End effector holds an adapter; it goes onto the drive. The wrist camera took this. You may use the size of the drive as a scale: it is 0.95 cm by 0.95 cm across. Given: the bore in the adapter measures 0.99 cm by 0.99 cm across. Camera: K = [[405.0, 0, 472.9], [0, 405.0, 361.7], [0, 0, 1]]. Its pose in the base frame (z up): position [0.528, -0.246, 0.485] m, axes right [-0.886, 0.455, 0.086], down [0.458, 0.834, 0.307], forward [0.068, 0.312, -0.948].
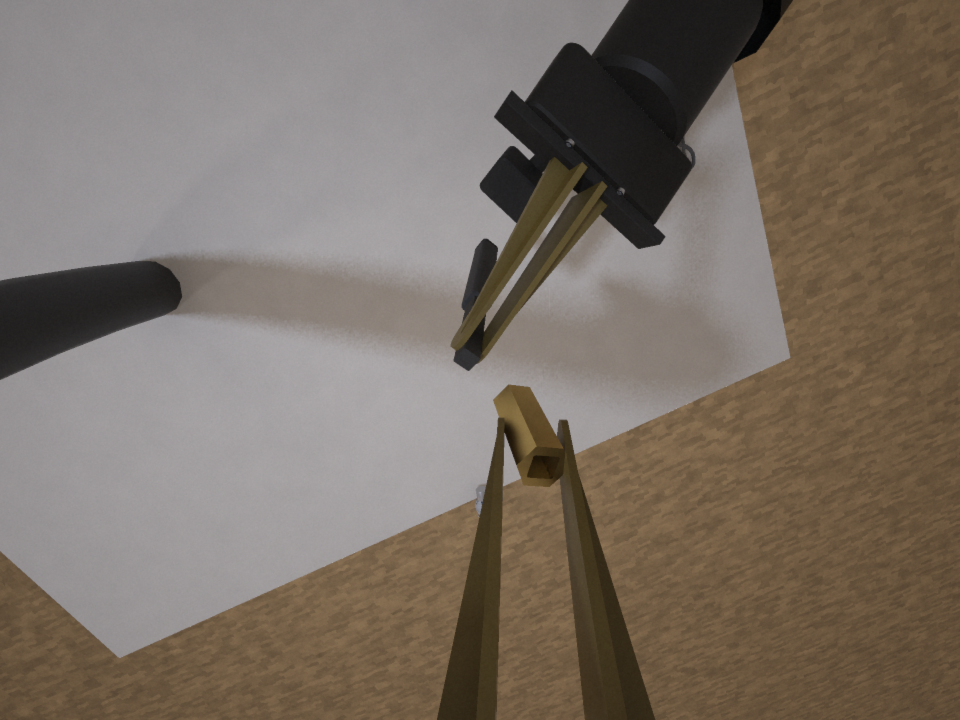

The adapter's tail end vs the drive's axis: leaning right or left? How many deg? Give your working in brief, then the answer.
Leading end at (514, 402)
30 mm back along its center line: (532, 443)
If it were straight, that would be at (514, 451)
The difference has a component of 17.4 px right
At about 2.63 px/mm, that's 17.4 / 2.63 = 6.6 mm
Its tail end leans asin(6.6 / 30) = 13° that way, so its leading end points left
Final answer: Right, 13°
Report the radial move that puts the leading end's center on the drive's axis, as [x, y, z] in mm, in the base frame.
[15.4, -19.6, -1.0]
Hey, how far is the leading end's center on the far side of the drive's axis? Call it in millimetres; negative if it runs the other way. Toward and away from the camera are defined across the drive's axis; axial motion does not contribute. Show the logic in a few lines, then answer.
Leading end at (514, 402), drive at (466, 359)
Gap along the axis ≈ 16.7 mm
Pushed straight on, it lands at (514, 380)
Its miss has a component of 15.9 px away from the camera
Scale that way ≈ 1.73 px/mm
Offset = 15.9 / 1.73 = 9.2 mm
Final answer: 9.2
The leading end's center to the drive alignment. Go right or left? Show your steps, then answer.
Leading end at (514, 402), drive at (466, 359)
Gap along the axis ≈ 16.7 mm
Pushed straight on, it lands at (514, 380)
Its miss has a component of 48.9 px right
Scale that way ≈ 2.11 px/mm
Offset = 48.9 / 2.11 = 23.2 mm
Final answer: Left
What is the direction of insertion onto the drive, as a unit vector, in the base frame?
[-0.27, -0.16, -0.95]
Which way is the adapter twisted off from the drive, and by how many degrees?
Counterclockwise, 25°
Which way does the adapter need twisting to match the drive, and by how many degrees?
Clockwise, 25°
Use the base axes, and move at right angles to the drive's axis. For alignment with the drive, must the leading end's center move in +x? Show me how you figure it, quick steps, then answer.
Move right ≈ -23.2 mm, along [-0.85, 0.51, 0.15]
Move away from the camera ≈ -9.2 mm, along [0.46, 0.84, -0.28]
x: -23.2 × -0.85 + -9.2 × 0.46 = 15.5 mm
Final answer: Yes
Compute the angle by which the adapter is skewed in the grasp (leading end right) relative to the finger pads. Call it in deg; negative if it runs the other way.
-13
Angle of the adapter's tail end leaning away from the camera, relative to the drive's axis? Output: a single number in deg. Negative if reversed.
-8
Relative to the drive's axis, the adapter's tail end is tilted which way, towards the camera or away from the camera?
Towards
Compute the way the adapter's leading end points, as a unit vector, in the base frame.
[-0.01, -0.15, -0.99]
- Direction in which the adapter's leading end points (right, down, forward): [-0.14, -0.44, 0.89]
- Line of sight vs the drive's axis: 34°
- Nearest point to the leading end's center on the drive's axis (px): (462, 380)
